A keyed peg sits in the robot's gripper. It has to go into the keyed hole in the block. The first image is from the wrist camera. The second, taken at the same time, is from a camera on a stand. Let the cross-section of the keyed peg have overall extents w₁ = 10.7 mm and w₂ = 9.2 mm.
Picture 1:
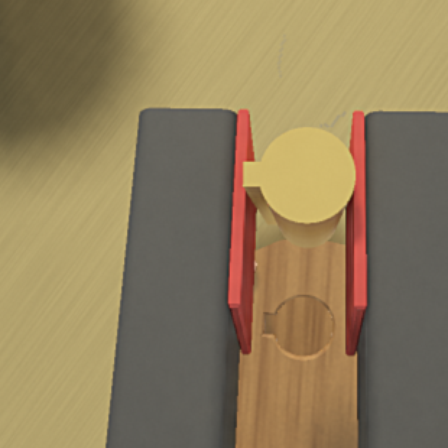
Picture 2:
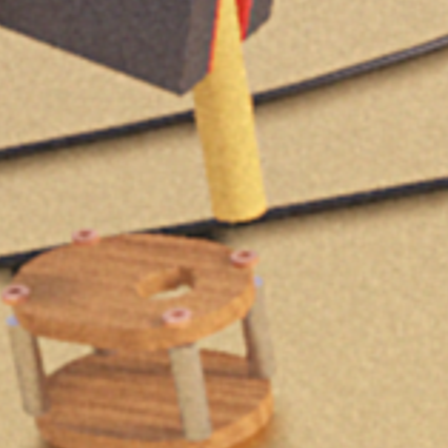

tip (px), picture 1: (307, 217)
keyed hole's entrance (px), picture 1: (303, 327)
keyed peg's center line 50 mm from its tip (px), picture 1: (307, 177)
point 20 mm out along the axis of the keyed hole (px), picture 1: (302, 332)
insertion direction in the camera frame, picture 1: [0.01, 0.13, 0.99]
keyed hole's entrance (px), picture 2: (166, 284)
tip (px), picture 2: (239, 208)
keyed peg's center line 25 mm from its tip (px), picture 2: (217, 72)
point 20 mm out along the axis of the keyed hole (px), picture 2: (148, 179)
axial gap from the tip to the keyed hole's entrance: 16 mm
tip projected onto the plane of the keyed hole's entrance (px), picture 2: (253, 294)
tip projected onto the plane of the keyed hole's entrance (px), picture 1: (307, 225)
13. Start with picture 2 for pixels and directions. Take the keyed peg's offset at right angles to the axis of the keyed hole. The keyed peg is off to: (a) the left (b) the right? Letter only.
b
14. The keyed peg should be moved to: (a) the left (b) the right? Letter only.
a
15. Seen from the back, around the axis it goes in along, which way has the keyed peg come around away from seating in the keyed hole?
Counterclockwise
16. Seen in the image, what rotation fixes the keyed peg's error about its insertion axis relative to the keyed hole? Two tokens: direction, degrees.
clockwise 3
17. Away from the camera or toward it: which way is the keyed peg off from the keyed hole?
toward
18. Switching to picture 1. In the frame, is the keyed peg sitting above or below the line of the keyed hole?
Above
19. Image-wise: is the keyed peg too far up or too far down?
Too far up
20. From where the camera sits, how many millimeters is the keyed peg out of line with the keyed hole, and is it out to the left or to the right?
1 mm, to the right
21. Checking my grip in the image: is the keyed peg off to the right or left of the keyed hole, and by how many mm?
Right, 1 mm
